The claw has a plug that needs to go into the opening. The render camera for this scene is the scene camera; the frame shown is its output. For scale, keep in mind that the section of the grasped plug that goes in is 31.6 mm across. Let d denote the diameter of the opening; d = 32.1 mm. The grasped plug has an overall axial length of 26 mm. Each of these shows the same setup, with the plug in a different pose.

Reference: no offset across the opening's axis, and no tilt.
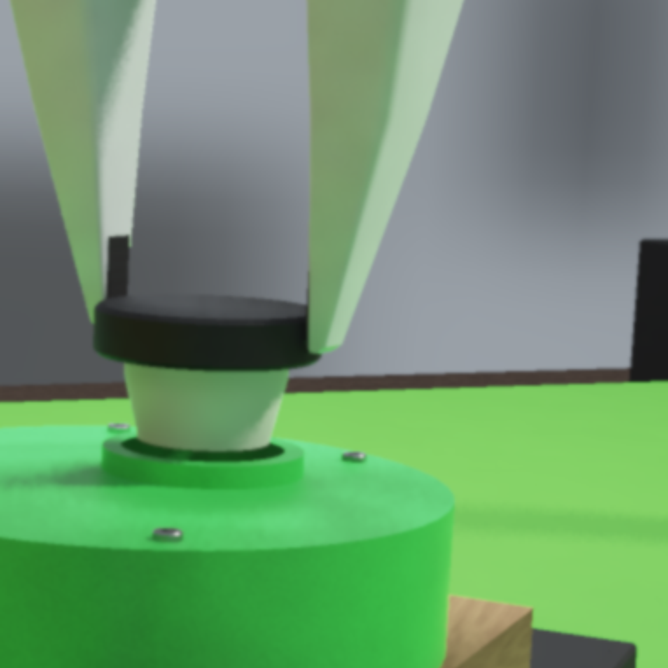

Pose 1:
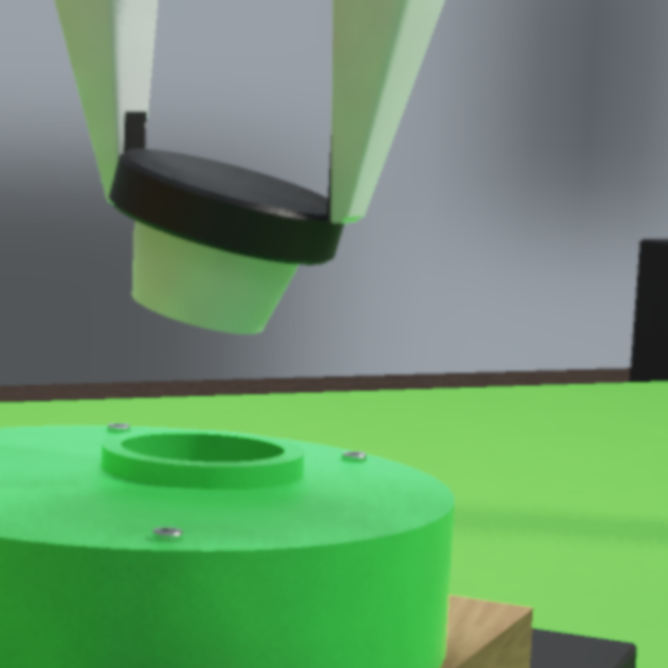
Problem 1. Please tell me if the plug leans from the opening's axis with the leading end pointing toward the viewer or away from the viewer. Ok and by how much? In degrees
Away, 6°
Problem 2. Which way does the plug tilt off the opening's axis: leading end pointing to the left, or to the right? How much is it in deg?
Left, 13°
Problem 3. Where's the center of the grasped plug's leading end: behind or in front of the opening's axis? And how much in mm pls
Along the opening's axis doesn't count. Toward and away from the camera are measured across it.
In front, 3.4 mm

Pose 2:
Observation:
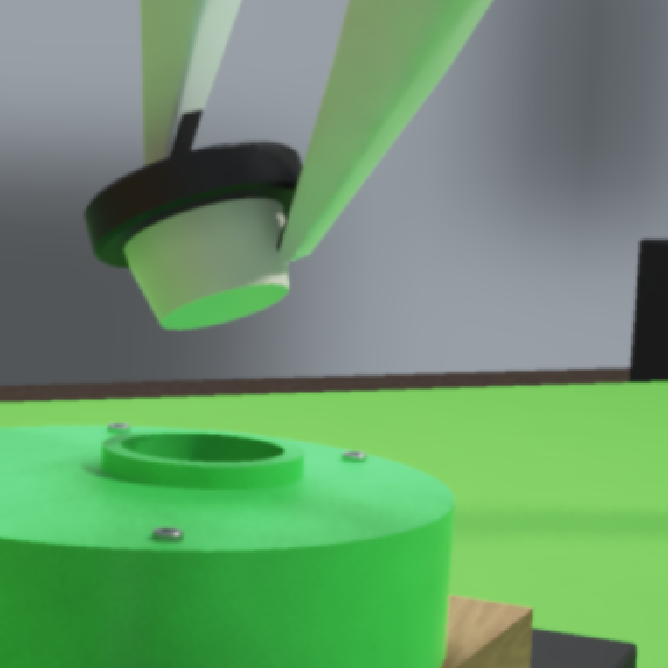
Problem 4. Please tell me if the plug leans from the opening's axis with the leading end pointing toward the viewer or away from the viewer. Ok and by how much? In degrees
Toward, 20°
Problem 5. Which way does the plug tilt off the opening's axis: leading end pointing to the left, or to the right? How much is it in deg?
Right, 17°
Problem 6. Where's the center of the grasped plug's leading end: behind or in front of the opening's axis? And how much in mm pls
Behind, 6.1 mm

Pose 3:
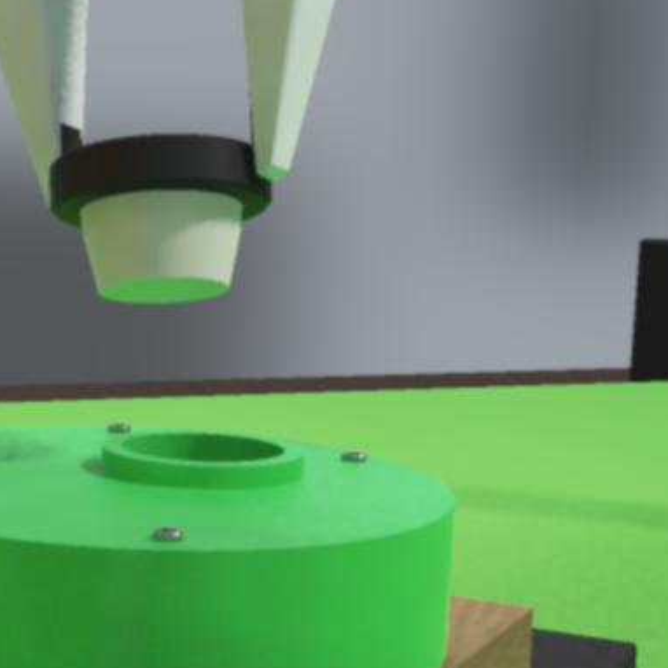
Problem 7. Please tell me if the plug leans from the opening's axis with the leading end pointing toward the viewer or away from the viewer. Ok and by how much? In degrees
Toward, 17°
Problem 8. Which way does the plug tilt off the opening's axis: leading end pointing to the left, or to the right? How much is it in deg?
Right, 4°
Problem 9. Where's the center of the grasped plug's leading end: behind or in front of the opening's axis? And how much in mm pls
Behind, 9.8 mm

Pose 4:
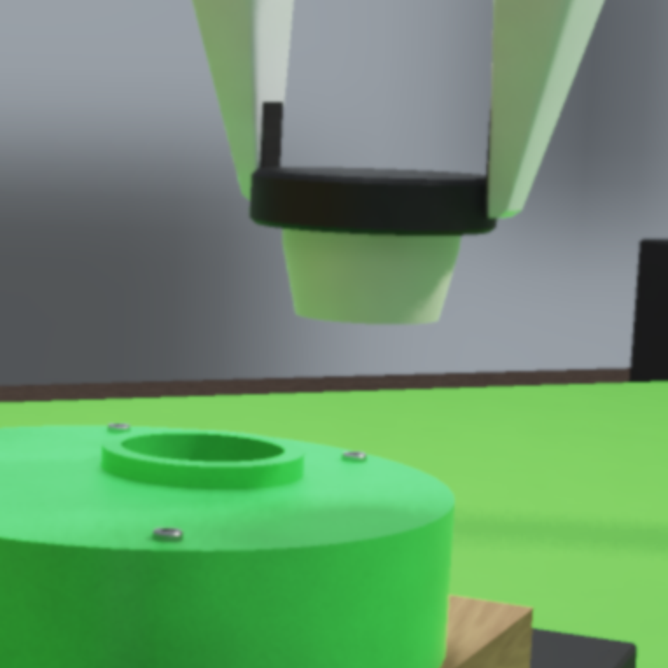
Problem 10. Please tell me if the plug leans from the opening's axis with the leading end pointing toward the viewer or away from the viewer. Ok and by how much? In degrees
0°
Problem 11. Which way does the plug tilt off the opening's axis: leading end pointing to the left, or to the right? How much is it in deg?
0°
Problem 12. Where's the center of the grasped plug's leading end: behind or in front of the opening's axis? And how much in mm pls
In front, 17.5 mm

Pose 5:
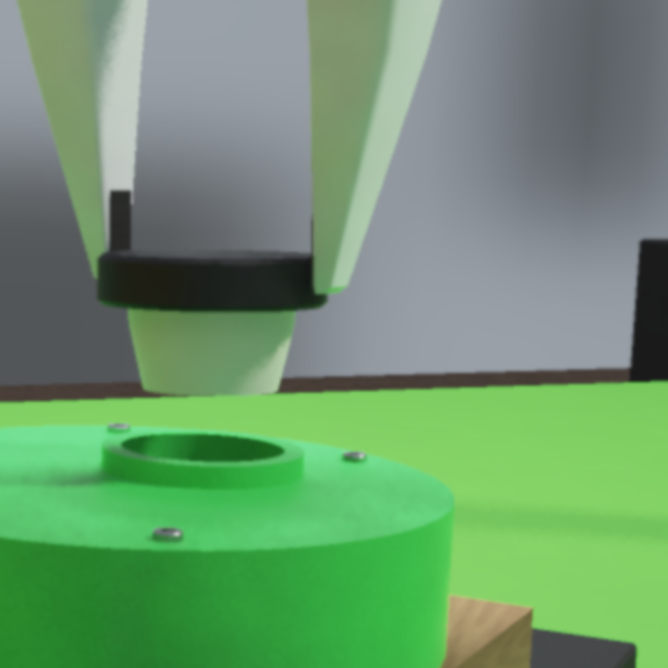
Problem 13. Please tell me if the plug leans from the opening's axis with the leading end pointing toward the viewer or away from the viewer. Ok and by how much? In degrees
Toward, 2°
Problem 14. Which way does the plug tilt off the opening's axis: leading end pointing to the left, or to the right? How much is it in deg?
Right, 1°
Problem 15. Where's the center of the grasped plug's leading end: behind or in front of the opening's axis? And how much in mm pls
In front, 2.3 mm

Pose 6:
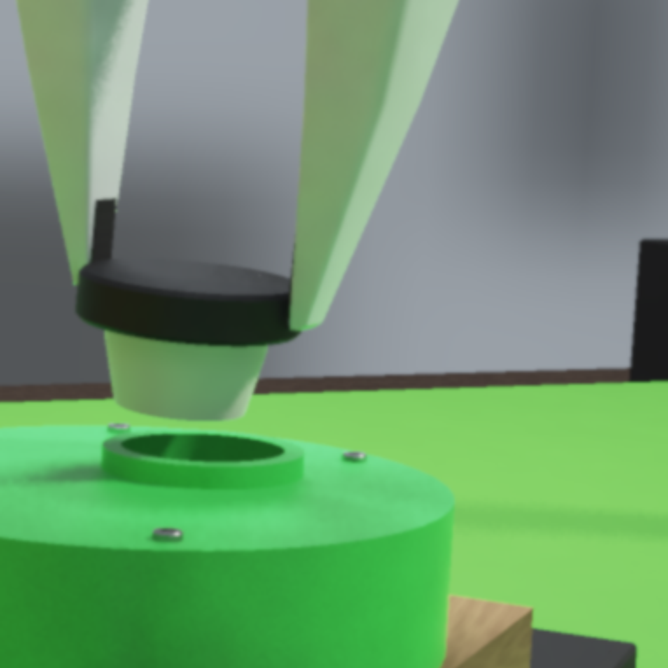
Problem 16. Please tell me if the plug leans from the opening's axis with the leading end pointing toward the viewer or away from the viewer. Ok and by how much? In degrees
Away, 3°
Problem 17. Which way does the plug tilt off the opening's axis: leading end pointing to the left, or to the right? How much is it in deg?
Left, 3°
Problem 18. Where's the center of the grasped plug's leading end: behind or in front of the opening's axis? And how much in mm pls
Behind, 3.9 mm

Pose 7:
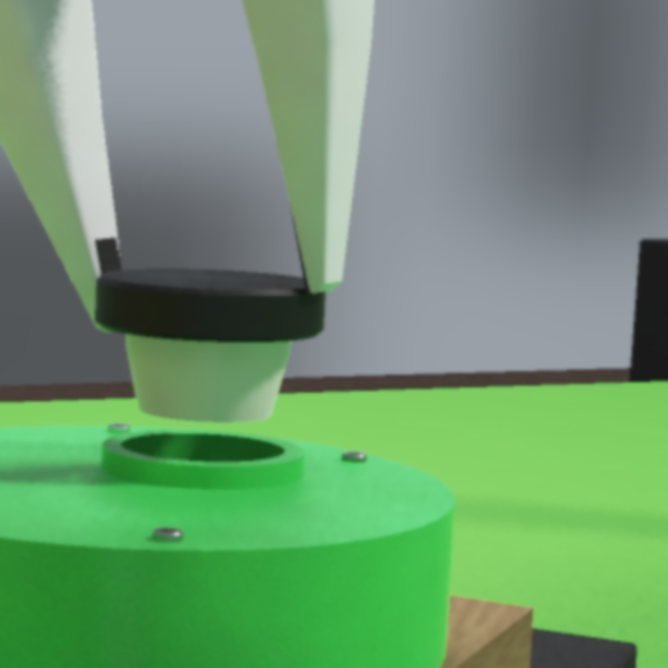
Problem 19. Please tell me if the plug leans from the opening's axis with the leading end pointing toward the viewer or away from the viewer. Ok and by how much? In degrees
0°
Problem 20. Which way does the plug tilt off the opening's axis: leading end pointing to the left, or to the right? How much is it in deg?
0°
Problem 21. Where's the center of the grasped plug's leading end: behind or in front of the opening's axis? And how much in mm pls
Behind, 0.1 mm
